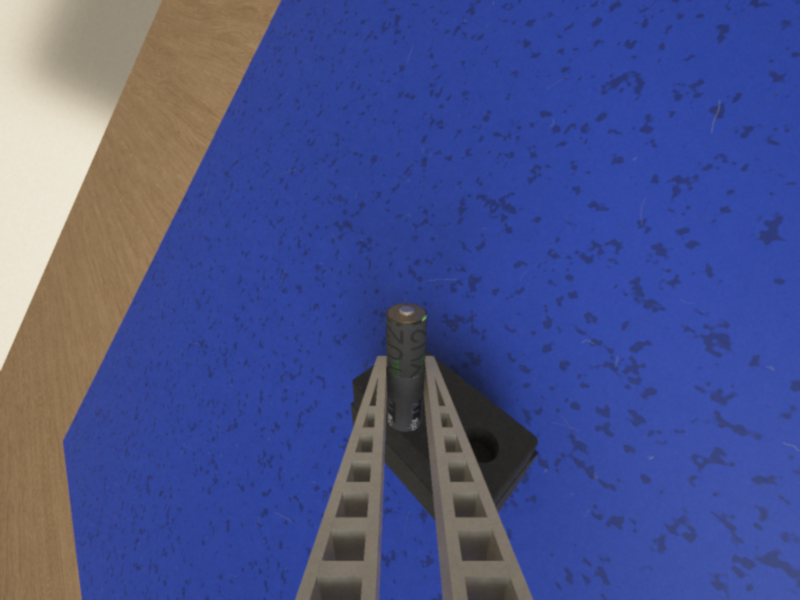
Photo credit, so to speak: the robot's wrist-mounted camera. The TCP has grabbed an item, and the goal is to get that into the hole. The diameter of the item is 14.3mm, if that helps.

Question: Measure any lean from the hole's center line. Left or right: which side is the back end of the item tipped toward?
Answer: Left
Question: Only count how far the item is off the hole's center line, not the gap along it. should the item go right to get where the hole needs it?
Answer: yes
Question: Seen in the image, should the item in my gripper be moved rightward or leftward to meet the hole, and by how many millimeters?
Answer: Rightward, 32 mm
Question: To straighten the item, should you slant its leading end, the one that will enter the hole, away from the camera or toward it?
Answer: away
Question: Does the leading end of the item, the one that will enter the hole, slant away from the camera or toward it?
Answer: toward
